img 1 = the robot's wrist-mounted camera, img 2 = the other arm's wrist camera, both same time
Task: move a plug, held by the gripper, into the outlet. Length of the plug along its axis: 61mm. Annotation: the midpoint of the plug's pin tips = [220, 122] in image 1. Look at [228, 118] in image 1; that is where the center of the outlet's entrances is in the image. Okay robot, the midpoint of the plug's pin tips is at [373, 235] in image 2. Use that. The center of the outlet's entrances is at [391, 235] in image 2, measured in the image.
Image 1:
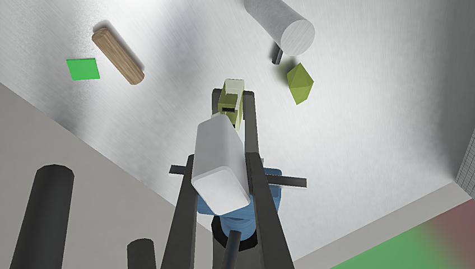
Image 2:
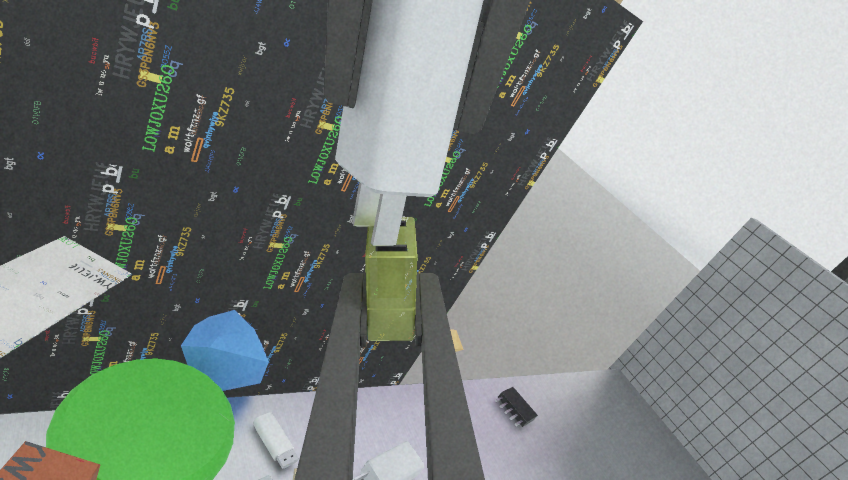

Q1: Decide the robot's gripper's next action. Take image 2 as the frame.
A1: Tilt the plug's back end 11 deg left and 10 deg towards the camera, pivoting on its tip. Roll it 25 deg clockwise, as seen from its back end. Shift the plug 4.8 mm right and 2.5 mm away from the camera. Then slide it straight in.
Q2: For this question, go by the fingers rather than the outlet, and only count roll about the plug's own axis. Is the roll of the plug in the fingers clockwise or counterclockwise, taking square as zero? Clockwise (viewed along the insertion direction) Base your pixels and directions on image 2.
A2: Counterclockwise
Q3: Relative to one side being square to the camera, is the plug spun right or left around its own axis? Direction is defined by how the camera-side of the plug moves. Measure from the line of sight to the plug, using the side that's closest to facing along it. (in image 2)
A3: Right
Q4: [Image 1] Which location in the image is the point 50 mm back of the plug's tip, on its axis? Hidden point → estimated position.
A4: [221, 176]
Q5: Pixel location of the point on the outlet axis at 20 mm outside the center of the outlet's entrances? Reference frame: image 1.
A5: [223, 140]
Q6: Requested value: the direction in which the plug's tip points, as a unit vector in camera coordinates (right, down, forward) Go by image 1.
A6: [-0.07, -0.55, 0.83]
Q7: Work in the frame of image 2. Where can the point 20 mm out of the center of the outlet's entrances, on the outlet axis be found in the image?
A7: [391, 165]
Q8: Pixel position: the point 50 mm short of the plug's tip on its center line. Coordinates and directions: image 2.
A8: [413, 30]
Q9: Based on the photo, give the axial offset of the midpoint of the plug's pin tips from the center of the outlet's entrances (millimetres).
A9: 1.5 mm
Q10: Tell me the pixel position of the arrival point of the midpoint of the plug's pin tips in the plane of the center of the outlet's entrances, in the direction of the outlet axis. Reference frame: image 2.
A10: [373, 240]
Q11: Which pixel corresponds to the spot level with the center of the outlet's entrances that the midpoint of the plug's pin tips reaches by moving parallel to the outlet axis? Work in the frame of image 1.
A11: [221, 120]
